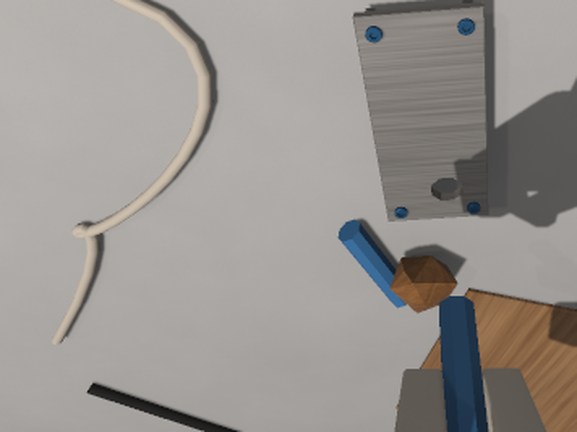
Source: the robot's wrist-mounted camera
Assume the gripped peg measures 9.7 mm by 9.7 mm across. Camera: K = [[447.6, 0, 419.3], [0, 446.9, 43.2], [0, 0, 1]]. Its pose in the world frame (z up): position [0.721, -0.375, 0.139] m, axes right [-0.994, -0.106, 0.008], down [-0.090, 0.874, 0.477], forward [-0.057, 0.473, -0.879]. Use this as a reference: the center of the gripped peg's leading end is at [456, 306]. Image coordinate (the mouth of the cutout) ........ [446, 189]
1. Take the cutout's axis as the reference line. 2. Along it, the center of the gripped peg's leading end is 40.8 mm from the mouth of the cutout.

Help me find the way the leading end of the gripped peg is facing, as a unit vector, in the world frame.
[0.00, 0.00, -1.00]

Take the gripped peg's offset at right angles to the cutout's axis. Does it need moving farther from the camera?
No.

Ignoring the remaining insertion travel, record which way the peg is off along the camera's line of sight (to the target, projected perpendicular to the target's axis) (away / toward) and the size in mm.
Away, 3.0 mm

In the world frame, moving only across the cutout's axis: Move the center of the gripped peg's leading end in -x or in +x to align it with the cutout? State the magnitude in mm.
+x, 0.6 mm

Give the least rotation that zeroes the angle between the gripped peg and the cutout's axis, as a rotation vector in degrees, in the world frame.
[0, 0, 0]

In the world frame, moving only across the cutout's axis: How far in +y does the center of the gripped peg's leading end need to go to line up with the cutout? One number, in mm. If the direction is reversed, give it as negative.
-3.0
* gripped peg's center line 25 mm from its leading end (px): [464, 412]
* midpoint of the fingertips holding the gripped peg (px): [462, 391]
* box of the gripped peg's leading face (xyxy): [438, 296, 473, 316]
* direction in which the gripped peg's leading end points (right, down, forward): [-0.01, -0.48, 0.88]
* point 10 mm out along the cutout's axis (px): [448, 211]
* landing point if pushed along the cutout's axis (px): [447, 195]
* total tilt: 0°
